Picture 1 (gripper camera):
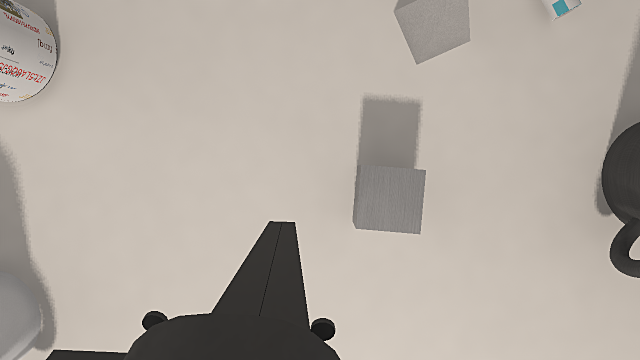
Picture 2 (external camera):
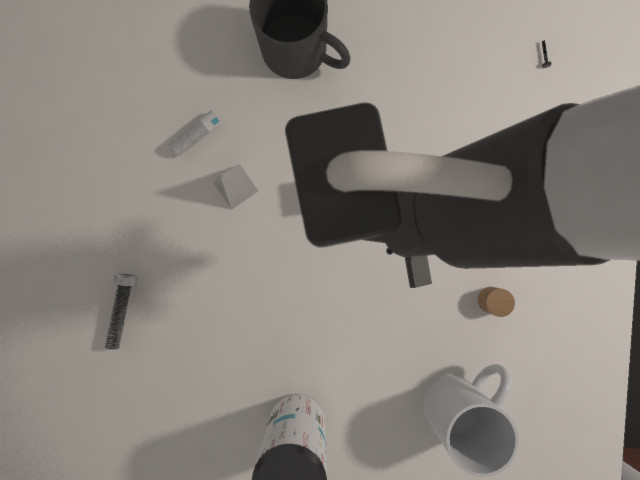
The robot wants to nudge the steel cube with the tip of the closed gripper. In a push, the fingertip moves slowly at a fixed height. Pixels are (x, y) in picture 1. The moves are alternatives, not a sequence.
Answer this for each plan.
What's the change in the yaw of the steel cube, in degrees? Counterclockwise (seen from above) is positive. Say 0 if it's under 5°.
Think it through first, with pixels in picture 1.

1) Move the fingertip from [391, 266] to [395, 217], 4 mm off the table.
Center of mass: [386, 197]
Looking along the push, its line passes 10 mm right of the center of mass.
Pushing on the right turns it counterclockwise.
Answer: 7

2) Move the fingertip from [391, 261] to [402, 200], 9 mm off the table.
Center of mass: [386, 197]
Looking along the push, its line passes 13 mm right of the center of mass.
Pushing on the right turns it counterclockwise.
Answer: 25

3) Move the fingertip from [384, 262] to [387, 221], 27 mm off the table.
Center of mass: [386, 197]
Looking along the push, its line passes 1 mm right of the center of mass.
That leaves almost no lever to turn it.
Answer: 0

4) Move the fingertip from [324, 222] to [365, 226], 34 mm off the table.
Center of mass: [386, 197]
Looking along the push, its line passes 18 mm right of the center of mass.
Pushing on the right turns it counterclockwise.
Answer: 17

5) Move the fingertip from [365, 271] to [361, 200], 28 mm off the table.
Center of mass: [386, 197]
Looking along the push, its line passes 17 mm left of the center of mass.
Pushing on the left turns it clockwise.
Answer: -29

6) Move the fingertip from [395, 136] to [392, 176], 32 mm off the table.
Center of mass: [386, 197]
The line of the push goes through the center of mass.
That leaves almost no lever to turn it.
Answer: 0
